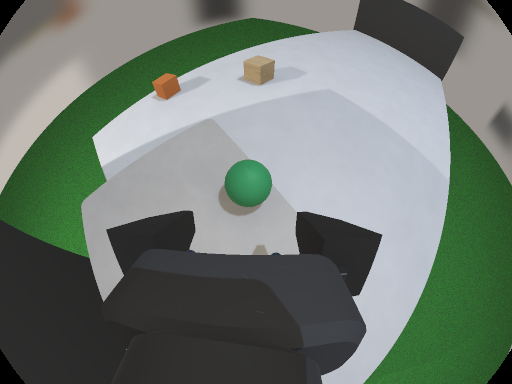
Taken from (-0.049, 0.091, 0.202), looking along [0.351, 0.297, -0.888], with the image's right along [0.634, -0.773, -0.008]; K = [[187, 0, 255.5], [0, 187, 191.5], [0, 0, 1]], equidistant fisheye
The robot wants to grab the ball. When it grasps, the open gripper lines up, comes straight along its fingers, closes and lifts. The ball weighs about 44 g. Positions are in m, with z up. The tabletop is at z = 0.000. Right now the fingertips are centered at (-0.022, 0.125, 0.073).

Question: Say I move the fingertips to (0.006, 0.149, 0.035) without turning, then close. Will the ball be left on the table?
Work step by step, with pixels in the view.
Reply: Open fingertips: (209, 198) and (284, 199)
Their height above the table: 0.035 m
Way in: clear.
The fingers overlap it by 0.003 m from their tips.
They meet a corner or a slope.
That's too steep for friction to hold.
Answer: Yes
